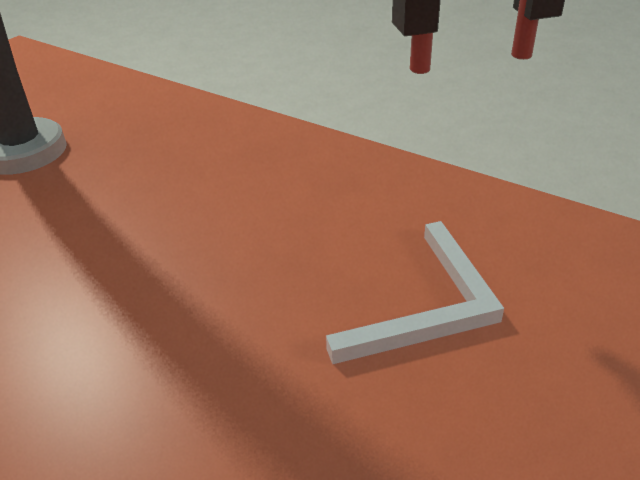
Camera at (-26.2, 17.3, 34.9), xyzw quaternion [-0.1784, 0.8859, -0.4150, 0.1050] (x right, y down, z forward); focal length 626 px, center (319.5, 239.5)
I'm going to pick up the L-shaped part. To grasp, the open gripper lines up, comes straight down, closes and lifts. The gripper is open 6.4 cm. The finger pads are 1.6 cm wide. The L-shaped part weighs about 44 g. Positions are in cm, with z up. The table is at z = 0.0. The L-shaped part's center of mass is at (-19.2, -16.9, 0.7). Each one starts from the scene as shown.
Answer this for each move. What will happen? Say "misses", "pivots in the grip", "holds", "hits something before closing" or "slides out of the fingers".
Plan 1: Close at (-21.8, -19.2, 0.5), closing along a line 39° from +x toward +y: holds
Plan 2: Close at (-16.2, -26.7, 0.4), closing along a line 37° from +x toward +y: misses
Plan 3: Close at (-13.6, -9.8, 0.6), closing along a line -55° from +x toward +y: holds
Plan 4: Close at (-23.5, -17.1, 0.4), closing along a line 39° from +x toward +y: hits something before closing
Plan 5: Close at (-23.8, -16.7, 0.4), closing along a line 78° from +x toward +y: slides out of the fingers
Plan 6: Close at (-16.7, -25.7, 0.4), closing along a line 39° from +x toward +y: slides out of the fingers
